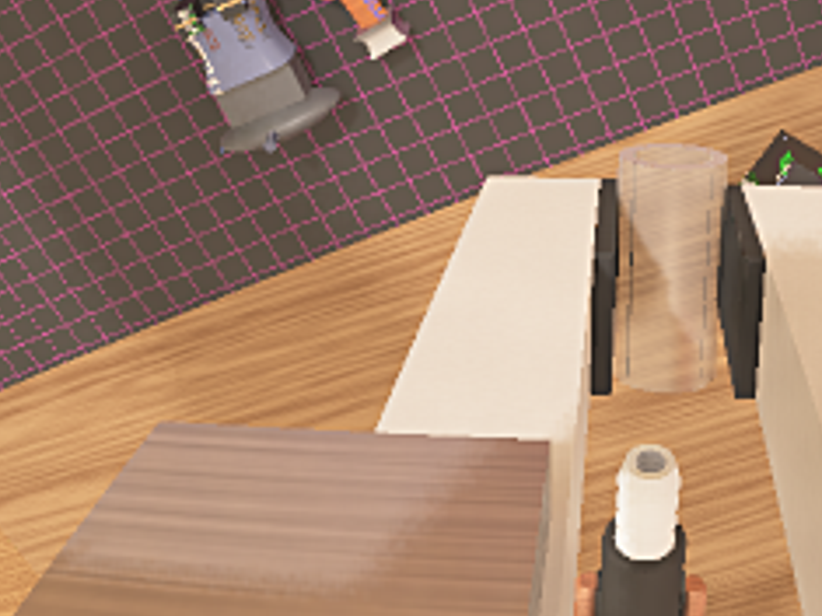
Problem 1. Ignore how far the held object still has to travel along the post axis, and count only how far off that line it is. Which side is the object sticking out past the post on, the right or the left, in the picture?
right

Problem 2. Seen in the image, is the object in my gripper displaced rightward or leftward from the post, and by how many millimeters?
Rightward, 0.9 mm

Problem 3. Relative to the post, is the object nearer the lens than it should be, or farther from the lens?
Nearer

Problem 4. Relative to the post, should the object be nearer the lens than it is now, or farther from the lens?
Farther

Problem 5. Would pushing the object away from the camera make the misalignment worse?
No

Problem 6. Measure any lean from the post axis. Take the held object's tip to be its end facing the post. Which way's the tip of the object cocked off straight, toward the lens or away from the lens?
Toward

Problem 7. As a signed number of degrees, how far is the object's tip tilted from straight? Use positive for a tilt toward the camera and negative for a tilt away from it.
+19°

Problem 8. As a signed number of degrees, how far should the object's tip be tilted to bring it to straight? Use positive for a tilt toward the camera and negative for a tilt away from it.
-19°

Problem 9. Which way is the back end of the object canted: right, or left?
It's canted left.

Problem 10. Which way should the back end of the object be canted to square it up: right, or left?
It should be canted right.

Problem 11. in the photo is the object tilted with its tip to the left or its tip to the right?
right
